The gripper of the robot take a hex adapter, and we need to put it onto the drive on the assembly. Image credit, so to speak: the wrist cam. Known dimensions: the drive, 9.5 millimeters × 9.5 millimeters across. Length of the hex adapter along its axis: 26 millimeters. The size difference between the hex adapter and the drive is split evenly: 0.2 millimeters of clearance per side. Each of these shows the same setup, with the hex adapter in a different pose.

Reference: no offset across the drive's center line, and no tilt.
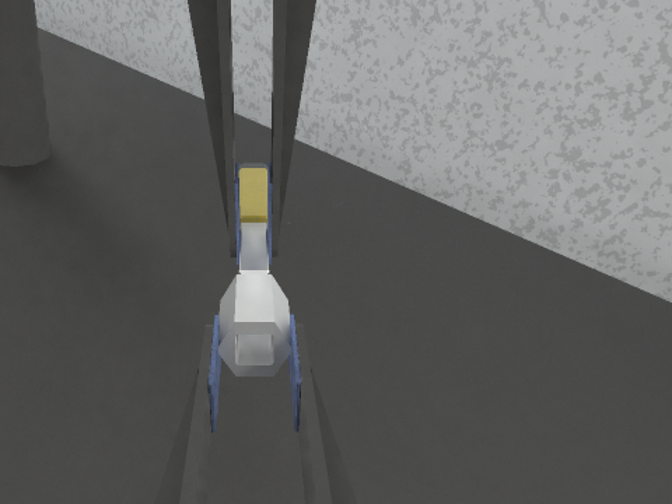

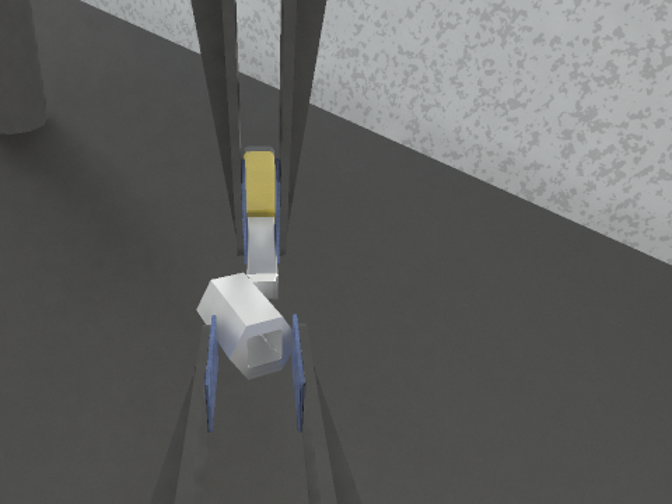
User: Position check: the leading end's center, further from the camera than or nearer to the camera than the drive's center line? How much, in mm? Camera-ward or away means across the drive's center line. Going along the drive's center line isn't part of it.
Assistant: further, 0.6 mm

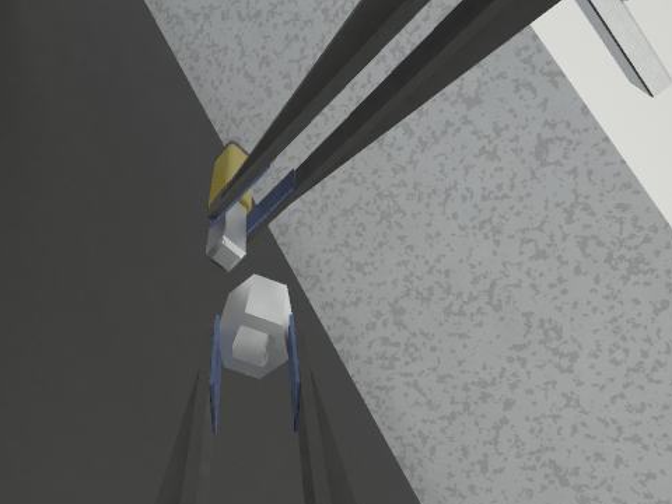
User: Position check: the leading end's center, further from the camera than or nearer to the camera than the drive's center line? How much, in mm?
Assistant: further, 7.4 mm

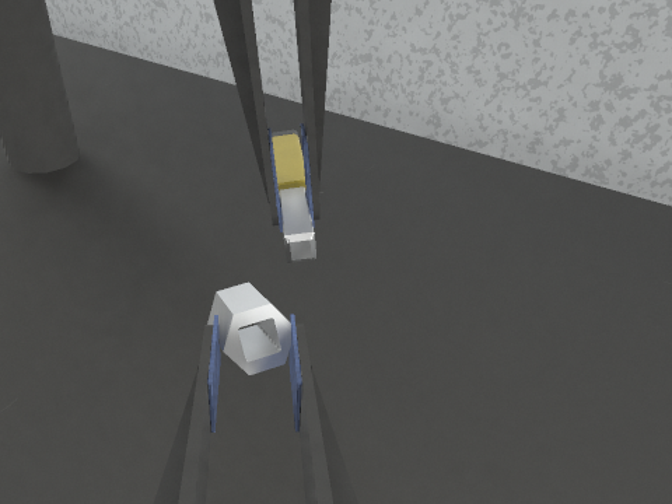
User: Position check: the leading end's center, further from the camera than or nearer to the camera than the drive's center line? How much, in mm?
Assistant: further, 13.0 mm

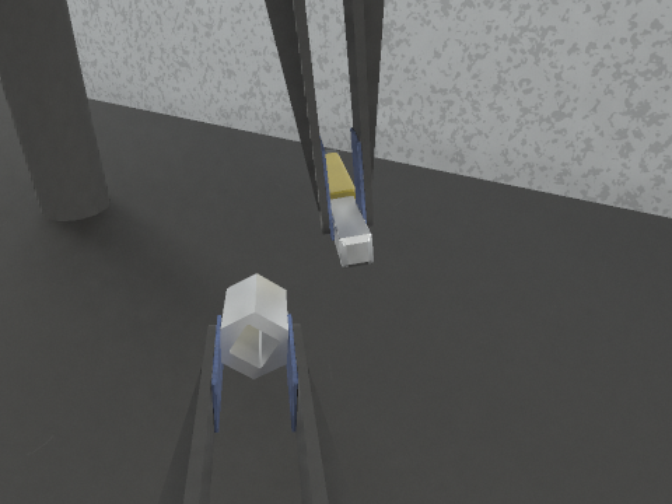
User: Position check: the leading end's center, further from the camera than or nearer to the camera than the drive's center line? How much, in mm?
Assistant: further, 9.2 mm

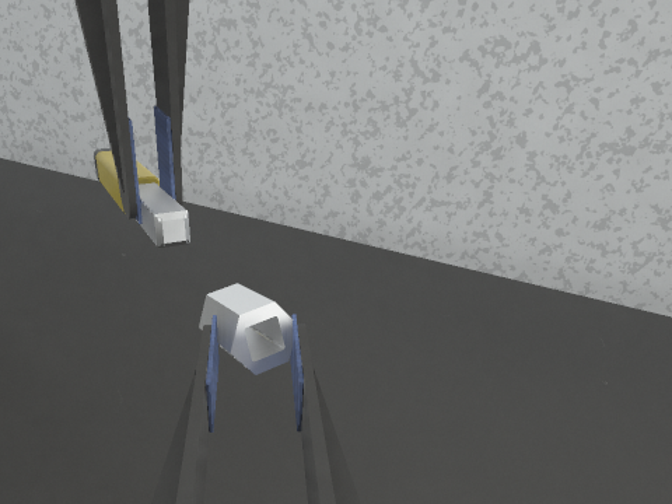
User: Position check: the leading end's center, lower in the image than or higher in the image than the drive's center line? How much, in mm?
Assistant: lower, 27.2 mm

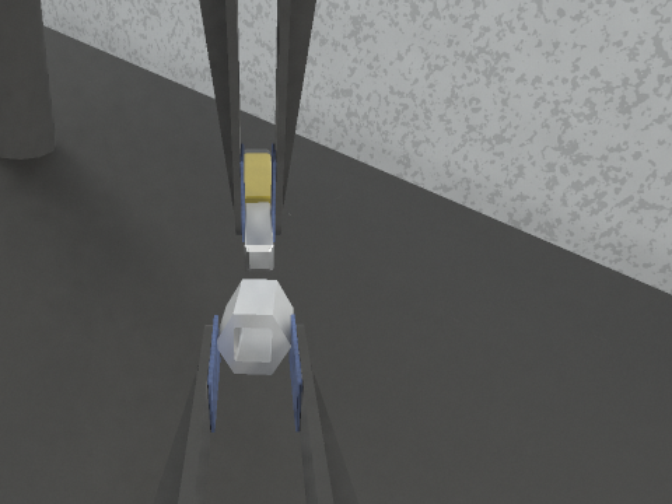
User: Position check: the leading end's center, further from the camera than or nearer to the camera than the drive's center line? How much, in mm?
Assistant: further, 5.1 mm

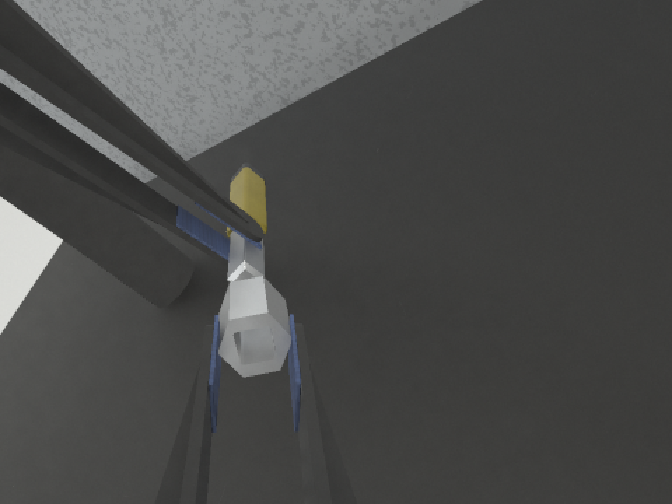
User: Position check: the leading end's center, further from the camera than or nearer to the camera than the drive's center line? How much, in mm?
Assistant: nearer, 4.2 mm
